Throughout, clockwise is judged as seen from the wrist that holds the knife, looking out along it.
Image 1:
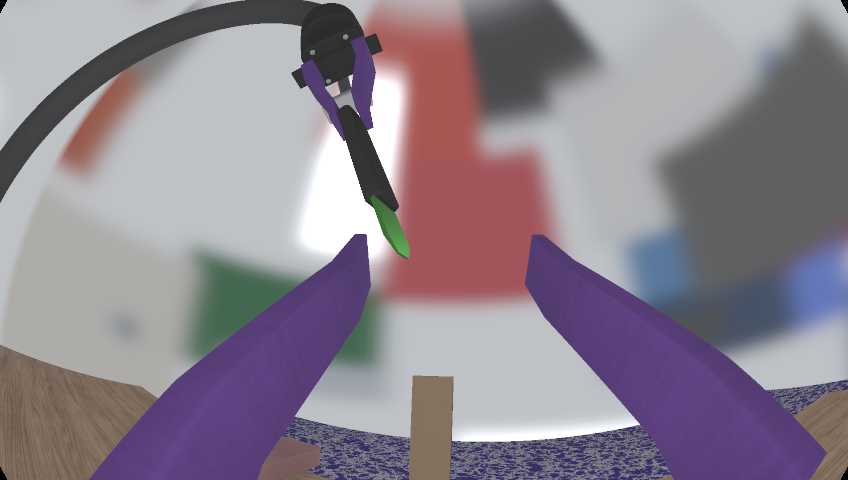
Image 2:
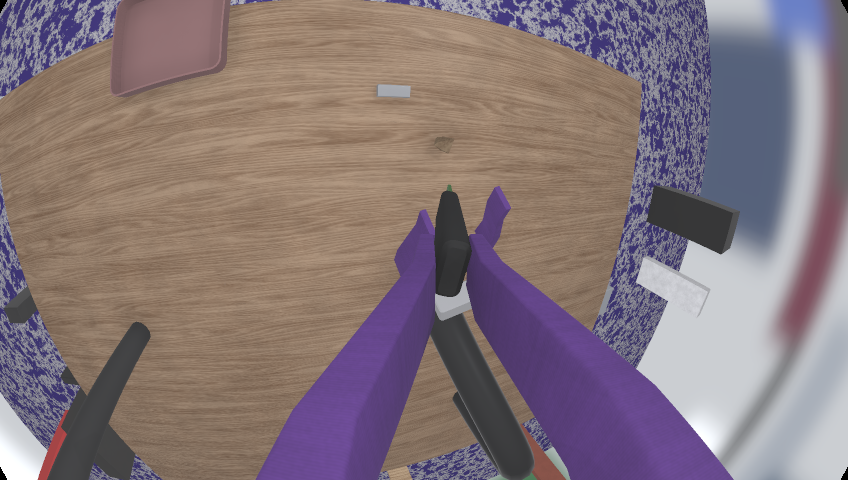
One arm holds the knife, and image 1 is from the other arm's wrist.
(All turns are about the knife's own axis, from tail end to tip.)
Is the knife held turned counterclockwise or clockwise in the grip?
Clockwise
